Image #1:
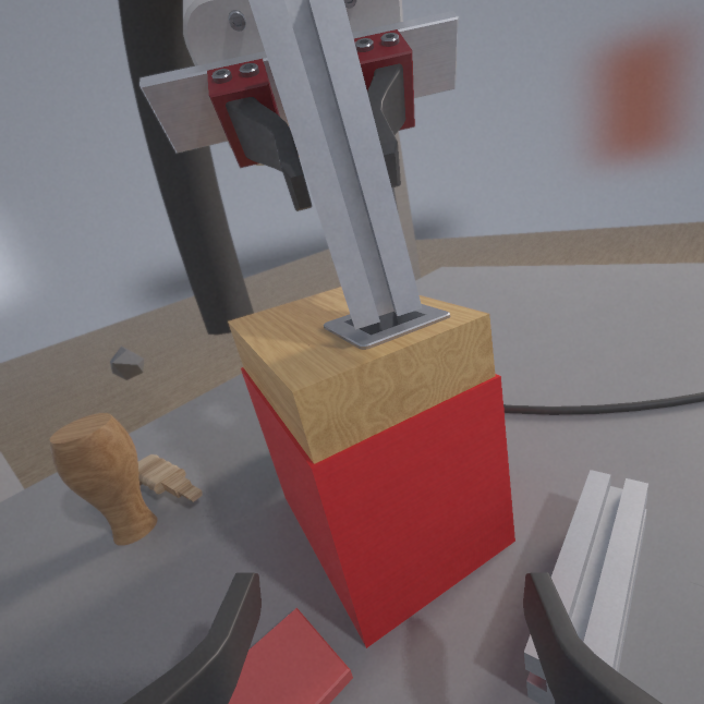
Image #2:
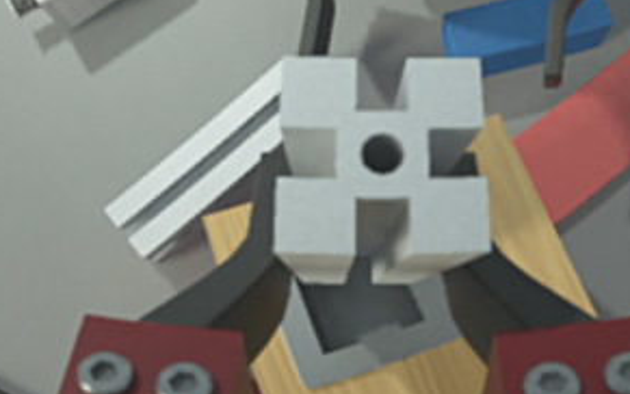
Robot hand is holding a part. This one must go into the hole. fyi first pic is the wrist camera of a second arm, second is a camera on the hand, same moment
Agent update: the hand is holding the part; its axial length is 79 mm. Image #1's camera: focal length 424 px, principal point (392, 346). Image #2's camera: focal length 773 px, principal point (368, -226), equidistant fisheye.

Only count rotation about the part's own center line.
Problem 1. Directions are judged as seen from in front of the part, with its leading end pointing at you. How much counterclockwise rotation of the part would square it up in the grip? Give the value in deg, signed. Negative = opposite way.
0
